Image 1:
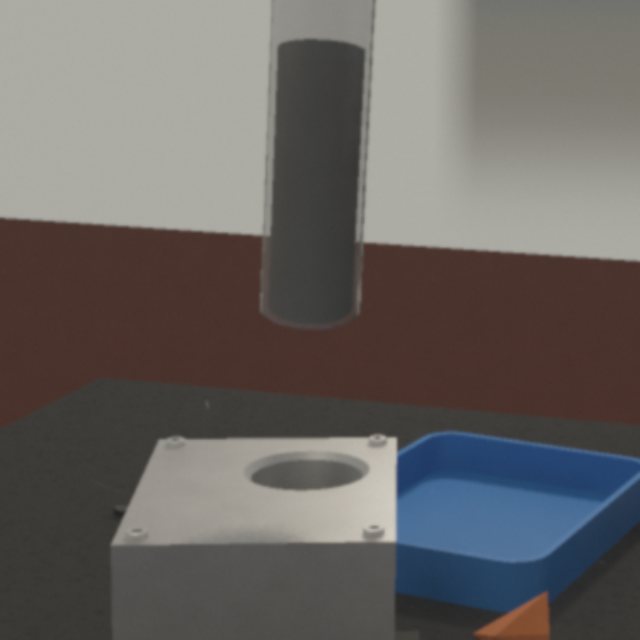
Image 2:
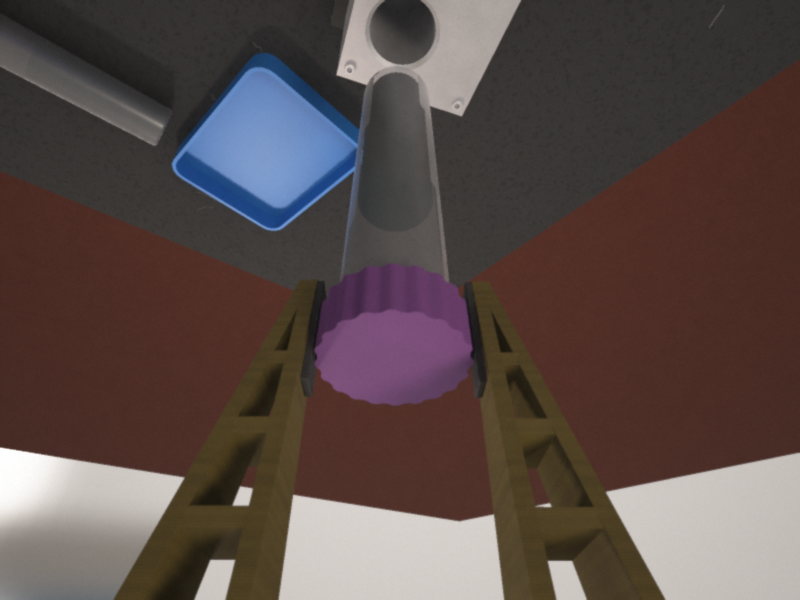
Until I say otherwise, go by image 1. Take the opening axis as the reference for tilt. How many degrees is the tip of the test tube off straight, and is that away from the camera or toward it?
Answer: 8°, away from the camera
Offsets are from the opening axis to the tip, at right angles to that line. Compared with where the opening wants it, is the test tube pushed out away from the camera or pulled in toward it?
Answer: Pushed out
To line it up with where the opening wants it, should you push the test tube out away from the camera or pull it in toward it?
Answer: Pull in
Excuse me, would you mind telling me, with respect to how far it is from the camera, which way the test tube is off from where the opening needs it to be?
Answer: Too far from the camera
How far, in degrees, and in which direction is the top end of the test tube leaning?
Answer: 2° to the right
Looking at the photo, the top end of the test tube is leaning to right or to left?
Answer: right
